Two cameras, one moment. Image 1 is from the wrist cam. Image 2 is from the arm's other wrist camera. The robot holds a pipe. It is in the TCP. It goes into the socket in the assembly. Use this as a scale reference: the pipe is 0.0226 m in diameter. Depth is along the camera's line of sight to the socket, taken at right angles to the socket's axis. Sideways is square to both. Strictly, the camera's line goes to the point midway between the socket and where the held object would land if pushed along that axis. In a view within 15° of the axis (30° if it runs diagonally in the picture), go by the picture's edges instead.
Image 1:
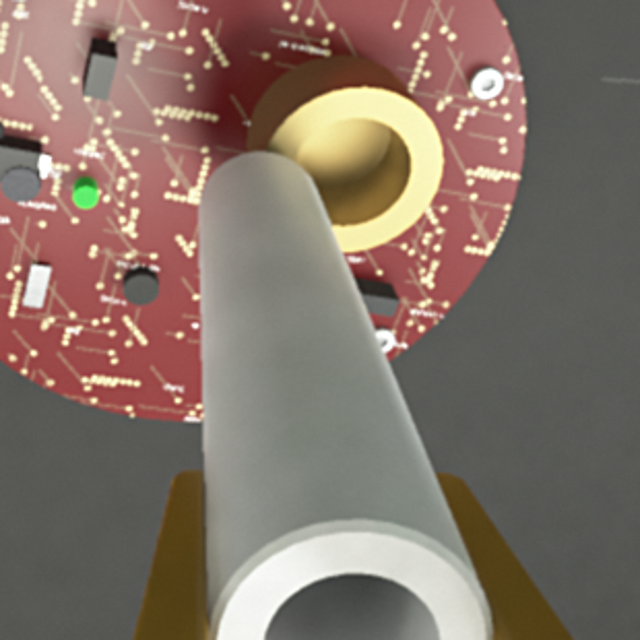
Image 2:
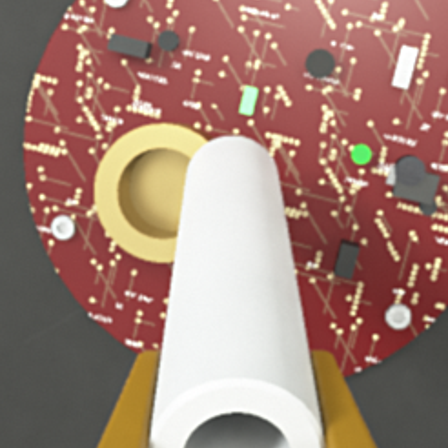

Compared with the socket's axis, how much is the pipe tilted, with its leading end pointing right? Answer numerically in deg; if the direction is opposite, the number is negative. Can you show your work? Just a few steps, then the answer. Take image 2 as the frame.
Leading end at [232, 180]
50 mm back along its center line: [233, 258]
If it were straight, that would be at [206, 203]
The difference has a component of 25.9 px right
At about 5.14 px/mm, that's 25.9 / 5.14 = 5.0 mm
Its rear end leans asin(5.0 / 50) = 6° that way, so its leading end points left
Answer: -6

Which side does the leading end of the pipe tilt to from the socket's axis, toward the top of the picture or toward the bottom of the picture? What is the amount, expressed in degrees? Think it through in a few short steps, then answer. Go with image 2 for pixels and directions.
Leading end at [232, 180]
50 mm back along its center line: [233, 258]
If it were straight, that would be at [206, 203]
The difference has a component of 56.6 px toward the bottom of the picture
At about 5.13 px/mm, that's 56.6 / 5.13 = 11.0 mm
Its rear end leans asin(11.0 / 50) = 13° that way, so its leading end points toward the top of the picture
Answer: 13 degrees up

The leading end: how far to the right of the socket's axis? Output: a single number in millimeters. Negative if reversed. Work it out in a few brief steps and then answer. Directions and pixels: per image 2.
Leading end at [232, 180], socket at [162, 193]
Gap along the axis ≈ 5.8 mm
Pushed straight in, it lands at [234, 178]
Its miss has a component of 72.4 px right
Scale that way ≈ 3.92 px/mm
Offset = 72.4 / 3.92 = 18.5 mm
Answer: 18.5

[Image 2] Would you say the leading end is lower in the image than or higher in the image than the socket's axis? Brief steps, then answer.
Leading end at [232, 180], socket at [162, 193]
Gap along the axis ≈ 5.8 mm
Pushed straight in, it lands at [234, 178]
Its miss has a component of 15.8 px toward the top of the picture
Scale that way ≈ 3.93 px/mm
Offset = 15.8 / 3.93 = 4.0 mm
Answer: Higher
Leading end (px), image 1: [259, 210]
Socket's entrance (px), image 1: [351, 173]
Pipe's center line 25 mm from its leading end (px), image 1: [268, 256]
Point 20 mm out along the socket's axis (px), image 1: [378, 227]
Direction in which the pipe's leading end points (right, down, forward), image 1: [0.00, -0.26, 0.96]
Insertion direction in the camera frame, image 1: [-0.10, -0.47, 0.88]
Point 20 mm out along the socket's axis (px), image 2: [147, 202]
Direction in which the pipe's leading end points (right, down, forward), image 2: [0.00, -0.31, 0.95]
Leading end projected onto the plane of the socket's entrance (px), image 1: [254, 195]

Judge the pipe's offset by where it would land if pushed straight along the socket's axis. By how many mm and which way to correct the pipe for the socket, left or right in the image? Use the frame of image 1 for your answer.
18.6 mm right
